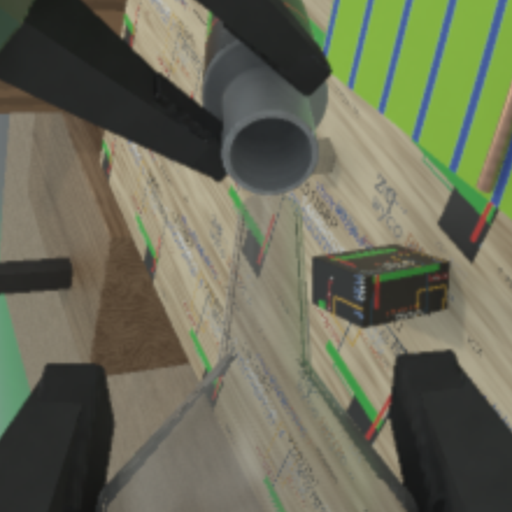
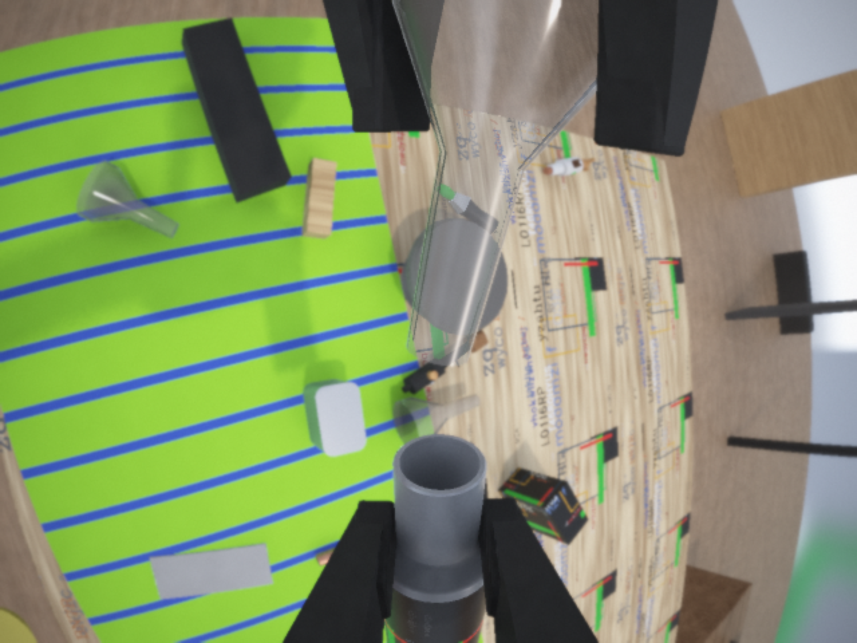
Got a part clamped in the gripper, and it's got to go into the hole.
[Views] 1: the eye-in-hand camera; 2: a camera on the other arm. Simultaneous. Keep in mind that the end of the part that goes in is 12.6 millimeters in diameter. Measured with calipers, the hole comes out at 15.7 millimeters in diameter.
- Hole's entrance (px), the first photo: (271, 155)
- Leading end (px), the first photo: (270, 215)
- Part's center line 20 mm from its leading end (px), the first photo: (266, 313)
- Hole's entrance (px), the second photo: (439, 461)
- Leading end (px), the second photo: (437, 351)
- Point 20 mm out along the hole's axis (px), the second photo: (442, 373)
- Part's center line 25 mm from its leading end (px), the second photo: (474, 195)
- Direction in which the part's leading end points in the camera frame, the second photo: [-0.21, 0.93, 0.31]
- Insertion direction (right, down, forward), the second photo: [-0.01, 0.91, 0.41]
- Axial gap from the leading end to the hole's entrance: 25.8 mm
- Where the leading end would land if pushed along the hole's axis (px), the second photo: (434, 472)
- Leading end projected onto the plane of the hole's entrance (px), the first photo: (263, 141)
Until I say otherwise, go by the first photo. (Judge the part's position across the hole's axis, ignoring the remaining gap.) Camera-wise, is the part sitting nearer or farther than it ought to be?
nearer
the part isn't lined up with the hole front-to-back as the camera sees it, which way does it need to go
back, away from the camera
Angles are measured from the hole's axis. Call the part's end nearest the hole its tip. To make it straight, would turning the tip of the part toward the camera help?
No
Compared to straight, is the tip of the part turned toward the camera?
Yes
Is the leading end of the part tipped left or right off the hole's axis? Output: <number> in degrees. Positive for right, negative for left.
5
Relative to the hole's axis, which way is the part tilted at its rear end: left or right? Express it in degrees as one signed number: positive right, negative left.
-5
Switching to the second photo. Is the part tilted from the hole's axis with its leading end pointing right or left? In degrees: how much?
11° left
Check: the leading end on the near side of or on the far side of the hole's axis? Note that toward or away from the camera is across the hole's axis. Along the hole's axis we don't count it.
Near side
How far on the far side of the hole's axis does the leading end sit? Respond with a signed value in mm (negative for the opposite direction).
-3.0
